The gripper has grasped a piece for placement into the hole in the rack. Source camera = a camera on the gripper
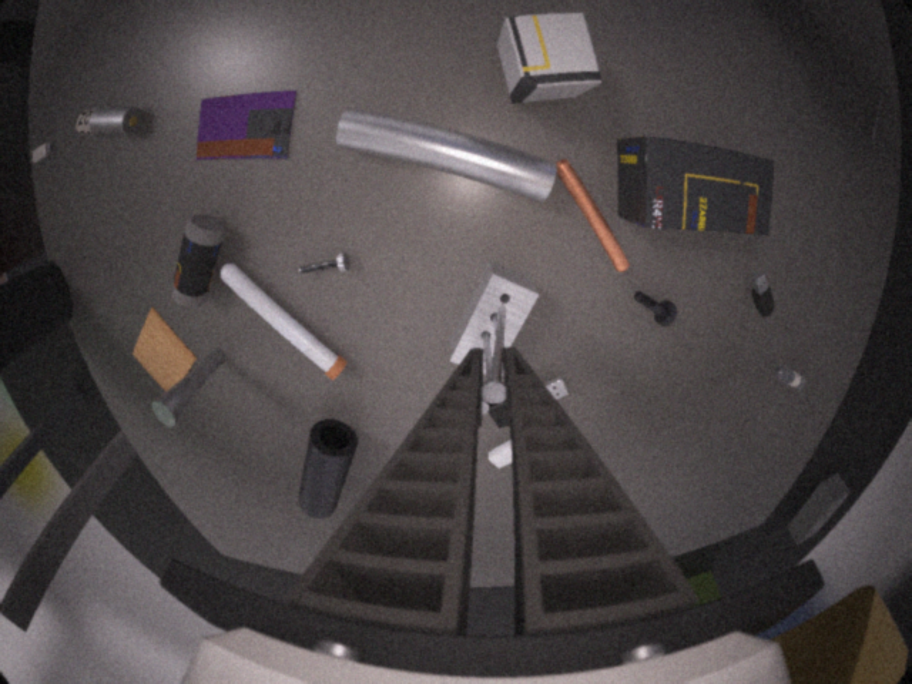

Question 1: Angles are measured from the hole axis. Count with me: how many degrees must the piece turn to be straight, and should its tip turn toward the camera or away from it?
2.9 degrees, toward the camera.

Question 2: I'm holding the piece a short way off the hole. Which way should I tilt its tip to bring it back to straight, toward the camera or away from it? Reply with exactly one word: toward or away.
toward

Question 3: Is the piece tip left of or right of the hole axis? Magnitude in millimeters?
left, 1.7 mm

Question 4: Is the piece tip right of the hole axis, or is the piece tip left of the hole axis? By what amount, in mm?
left, 1.7 mm
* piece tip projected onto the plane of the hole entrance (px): [500, 297]
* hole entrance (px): [505, 298]

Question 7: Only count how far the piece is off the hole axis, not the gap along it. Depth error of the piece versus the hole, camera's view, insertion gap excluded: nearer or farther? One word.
nearer

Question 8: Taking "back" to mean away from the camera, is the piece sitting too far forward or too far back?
too far forward
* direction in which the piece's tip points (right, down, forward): [0.16, -0.45, 0.88]
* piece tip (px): [502, 304]
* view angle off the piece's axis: 21.5°
